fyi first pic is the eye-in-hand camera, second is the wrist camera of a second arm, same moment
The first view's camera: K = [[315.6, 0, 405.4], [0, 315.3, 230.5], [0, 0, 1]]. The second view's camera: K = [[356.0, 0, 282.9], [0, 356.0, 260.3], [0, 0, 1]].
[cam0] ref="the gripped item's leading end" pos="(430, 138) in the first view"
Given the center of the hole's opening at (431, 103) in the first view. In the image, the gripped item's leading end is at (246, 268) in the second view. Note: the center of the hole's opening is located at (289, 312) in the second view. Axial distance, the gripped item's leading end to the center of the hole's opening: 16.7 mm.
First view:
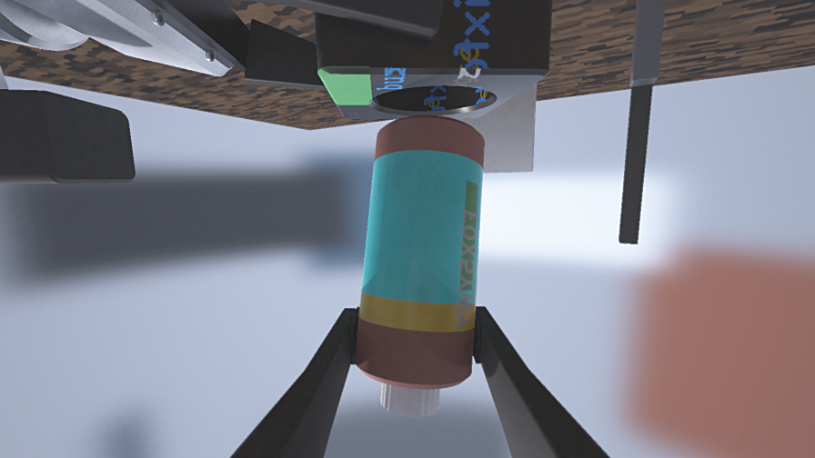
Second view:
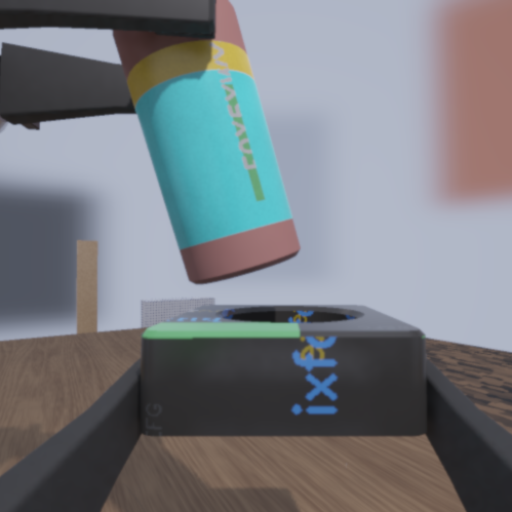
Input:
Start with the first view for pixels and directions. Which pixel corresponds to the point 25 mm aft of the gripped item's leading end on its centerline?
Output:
(425, 199)
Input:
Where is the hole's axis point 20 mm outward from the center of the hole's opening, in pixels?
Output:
(432, 150)
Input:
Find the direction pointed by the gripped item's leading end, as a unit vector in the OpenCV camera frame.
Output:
[0.08, -0.99, 0.12]
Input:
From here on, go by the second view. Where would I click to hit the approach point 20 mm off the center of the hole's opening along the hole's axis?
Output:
(289, 260)
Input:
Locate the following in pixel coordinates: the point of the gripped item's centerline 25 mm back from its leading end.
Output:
(227, 203)
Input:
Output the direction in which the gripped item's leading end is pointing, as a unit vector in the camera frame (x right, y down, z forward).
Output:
[0.27, 0.96, 0.10]
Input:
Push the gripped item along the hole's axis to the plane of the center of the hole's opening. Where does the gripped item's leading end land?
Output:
(246, 313)
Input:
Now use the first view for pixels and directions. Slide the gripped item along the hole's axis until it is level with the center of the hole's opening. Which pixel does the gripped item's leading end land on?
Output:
(429, 94)
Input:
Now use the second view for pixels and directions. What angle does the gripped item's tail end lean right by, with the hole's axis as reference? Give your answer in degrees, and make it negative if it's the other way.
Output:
-16
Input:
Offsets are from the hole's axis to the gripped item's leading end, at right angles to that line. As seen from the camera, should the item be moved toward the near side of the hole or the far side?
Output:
far
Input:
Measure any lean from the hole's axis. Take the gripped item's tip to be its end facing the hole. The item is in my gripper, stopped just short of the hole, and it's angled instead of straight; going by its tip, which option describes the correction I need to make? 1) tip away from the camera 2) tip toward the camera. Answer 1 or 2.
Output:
2
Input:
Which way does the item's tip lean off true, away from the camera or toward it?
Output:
Away
